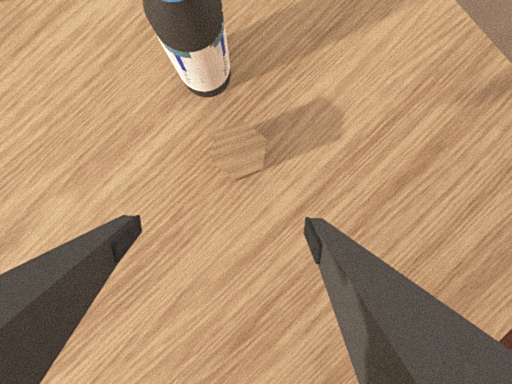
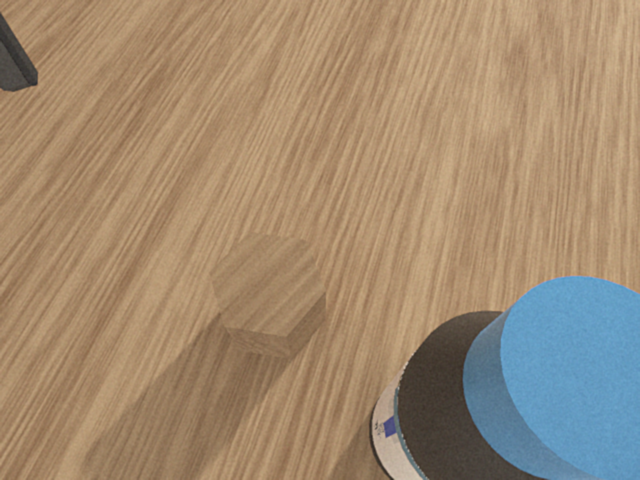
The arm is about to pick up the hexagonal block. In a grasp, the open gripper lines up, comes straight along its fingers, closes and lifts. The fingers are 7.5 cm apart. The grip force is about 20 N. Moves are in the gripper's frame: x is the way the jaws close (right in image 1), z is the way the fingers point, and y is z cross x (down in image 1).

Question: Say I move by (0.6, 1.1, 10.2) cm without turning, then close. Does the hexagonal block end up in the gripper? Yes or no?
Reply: No

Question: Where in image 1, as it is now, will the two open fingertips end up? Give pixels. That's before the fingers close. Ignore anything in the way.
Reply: (196, 179) and (285, 180)

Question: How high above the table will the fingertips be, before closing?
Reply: 0.9 cm

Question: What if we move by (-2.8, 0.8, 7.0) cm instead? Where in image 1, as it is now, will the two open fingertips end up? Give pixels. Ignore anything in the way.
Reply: (139, 187) and (244, 189)

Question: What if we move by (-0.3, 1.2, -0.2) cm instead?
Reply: (135, 247) and (295, 248)

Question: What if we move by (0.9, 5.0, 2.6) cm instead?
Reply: (182, 276) and (302, 277)
